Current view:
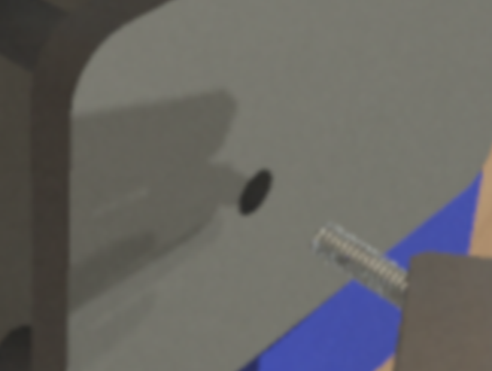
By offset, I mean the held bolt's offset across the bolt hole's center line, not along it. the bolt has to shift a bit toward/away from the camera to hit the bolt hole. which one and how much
toward, 1.4 mm

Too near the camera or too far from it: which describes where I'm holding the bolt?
Too far from it.
